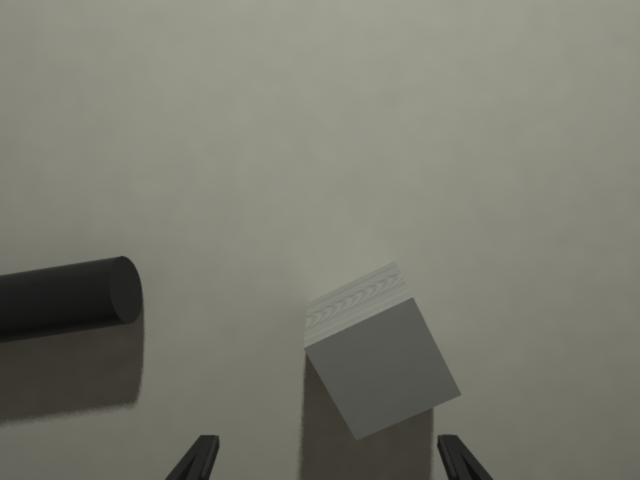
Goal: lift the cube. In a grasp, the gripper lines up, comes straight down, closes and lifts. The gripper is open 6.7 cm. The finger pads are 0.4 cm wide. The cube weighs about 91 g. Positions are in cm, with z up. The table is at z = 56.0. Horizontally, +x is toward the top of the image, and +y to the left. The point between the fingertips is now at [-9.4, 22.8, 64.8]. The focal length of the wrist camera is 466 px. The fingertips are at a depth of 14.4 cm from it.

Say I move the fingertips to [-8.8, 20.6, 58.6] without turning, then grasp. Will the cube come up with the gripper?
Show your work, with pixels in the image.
Open fingertips: [302, 334] and [456, 333]
Their height above the table: 2.6 cm
Way in: clear.
The fingers overlap it by 2.1 cm from their tips.
Width at the pads: 5.2 cm
Once gripped, the pads press on it about 25° from head-on.
Weight: about 91 g
Center of mass: [377, 344], 0.7 cm horizontally from the middle of where it's gripped
The pads can hold that.
Answer: Yes.
